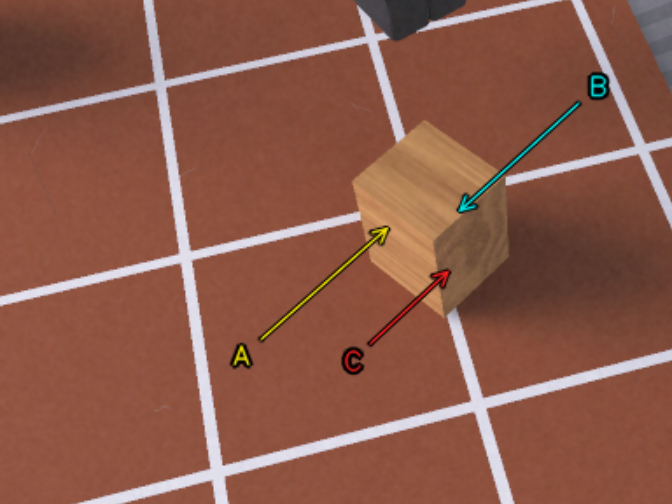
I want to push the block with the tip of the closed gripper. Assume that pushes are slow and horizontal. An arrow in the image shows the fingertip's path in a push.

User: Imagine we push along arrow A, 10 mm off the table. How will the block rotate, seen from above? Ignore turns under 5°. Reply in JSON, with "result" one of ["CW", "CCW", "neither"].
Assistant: {"result": "CW"}
